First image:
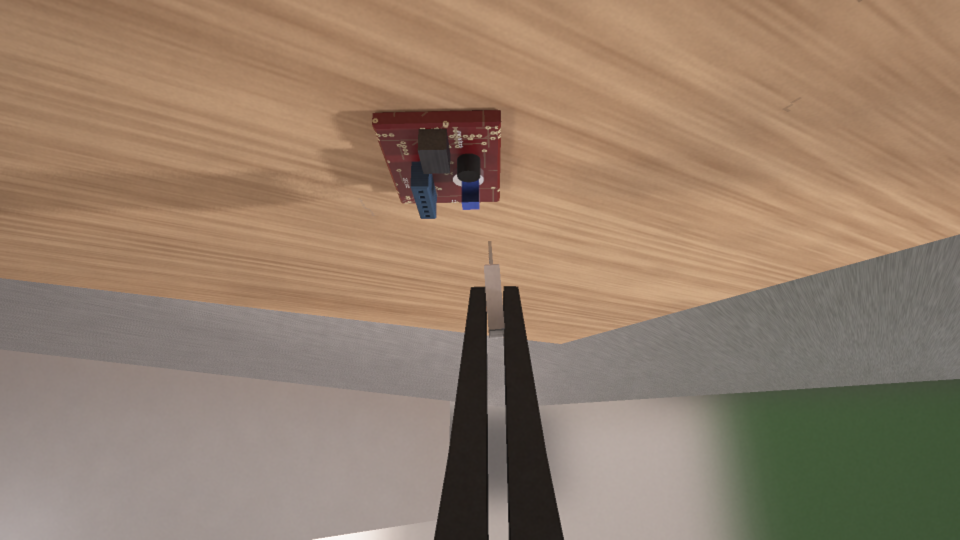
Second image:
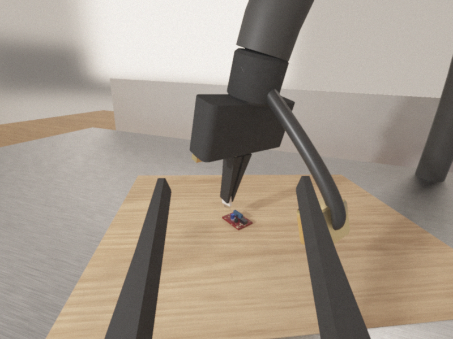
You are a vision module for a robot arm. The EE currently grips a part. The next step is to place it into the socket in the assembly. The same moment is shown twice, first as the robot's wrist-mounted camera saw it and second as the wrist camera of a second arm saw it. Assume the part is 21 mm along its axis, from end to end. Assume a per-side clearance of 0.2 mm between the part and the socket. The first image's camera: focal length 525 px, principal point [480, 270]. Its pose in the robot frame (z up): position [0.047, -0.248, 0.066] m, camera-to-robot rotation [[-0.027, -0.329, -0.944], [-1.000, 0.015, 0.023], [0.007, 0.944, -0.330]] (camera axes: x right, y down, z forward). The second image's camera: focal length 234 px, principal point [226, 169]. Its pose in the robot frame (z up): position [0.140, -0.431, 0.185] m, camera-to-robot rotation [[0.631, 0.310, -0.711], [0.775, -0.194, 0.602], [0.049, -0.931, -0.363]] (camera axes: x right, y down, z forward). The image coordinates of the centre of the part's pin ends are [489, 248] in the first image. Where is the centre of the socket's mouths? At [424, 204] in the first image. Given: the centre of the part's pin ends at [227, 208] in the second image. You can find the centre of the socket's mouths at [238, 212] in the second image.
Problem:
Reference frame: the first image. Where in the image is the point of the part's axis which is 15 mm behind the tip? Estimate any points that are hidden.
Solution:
[494, 310]

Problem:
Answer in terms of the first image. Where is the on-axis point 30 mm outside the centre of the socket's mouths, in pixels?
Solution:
[420, 329]

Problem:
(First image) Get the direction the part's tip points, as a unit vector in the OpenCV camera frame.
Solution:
[-0.07, -0.97, 0.23]

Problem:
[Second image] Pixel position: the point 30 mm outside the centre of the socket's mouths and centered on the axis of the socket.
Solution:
[239, 193]

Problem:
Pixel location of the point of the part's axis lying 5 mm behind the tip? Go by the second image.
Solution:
[227, 204]

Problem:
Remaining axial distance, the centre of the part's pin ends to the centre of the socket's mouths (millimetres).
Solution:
8.9 mm

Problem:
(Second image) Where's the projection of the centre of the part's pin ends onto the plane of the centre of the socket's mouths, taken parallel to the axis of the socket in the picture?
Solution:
[226, 213]

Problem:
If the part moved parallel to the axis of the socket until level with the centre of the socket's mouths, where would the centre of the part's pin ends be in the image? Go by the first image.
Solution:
[489, 215]

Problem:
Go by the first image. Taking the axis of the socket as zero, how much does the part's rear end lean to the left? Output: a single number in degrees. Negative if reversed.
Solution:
-4

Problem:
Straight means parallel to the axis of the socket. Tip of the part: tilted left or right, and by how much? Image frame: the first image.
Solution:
Left by 4°

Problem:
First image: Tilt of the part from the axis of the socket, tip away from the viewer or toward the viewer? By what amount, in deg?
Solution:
Toward, 5°

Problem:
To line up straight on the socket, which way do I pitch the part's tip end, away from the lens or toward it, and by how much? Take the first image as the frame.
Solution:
Away from the lens, 5°

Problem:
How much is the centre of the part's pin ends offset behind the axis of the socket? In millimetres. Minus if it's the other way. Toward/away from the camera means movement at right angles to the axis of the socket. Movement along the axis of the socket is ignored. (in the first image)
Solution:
5.3

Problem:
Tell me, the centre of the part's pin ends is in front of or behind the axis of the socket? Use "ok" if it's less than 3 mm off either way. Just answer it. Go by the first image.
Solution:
Behind

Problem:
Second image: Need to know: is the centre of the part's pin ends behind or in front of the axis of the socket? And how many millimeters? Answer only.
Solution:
In front, 5.7 mm

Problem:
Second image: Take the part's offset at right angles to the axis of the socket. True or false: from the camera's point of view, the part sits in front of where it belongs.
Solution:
True
